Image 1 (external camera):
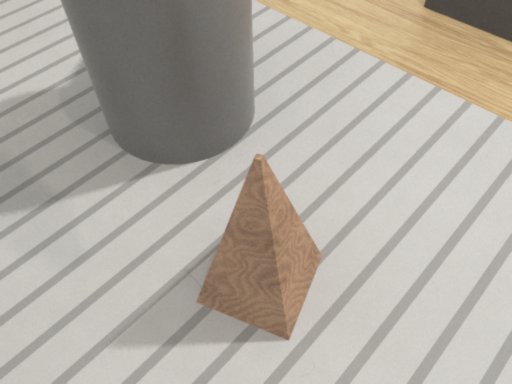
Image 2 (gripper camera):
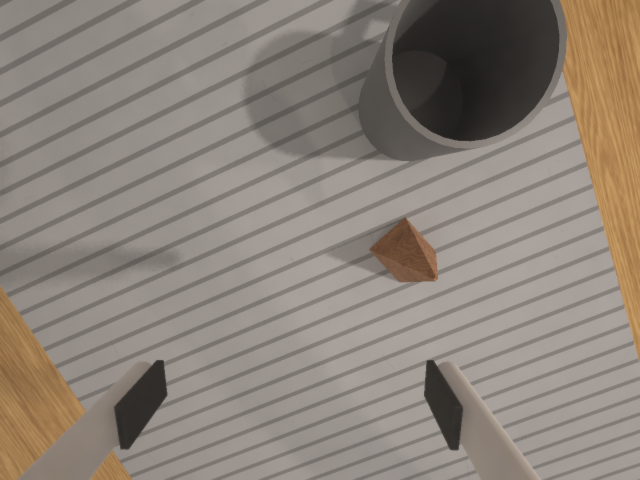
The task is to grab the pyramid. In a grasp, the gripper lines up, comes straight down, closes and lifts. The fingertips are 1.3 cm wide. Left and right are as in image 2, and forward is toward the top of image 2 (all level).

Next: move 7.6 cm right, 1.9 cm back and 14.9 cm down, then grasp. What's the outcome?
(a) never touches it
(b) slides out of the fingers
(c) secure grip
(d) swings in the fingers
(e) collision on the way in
b

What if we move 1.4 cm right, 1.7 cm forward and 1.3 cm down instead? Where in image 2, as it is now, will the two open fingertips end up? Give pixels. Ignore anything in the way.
[220, 310] and [455, 310]

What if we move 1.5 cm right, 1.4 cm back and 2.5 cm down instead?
[236, 368] and [437, 368]

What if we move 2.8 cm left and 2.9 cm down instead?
[134, 332] and [333, 332]
